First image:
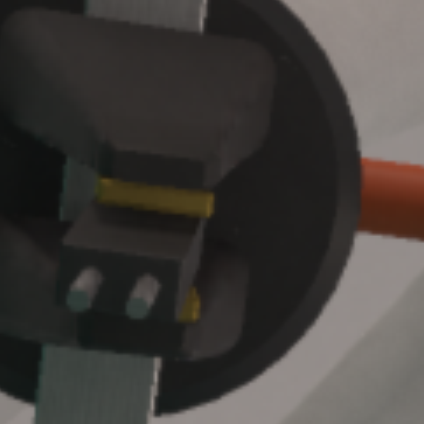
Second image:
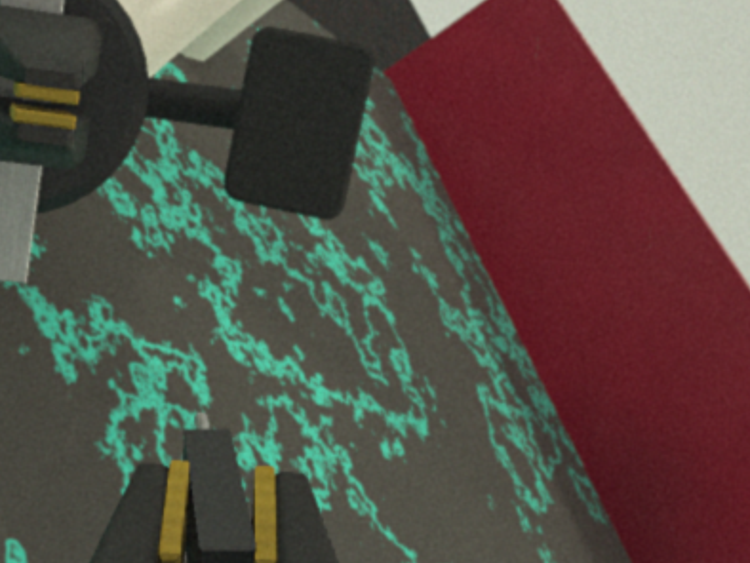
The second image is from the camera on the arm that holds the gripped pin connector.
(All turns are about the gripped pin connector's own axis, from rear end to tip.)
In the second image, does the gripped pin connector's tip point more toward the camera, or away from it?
away

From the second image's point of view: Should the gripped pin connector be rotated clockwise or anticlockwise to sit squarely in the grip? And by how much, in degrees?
0 degrees
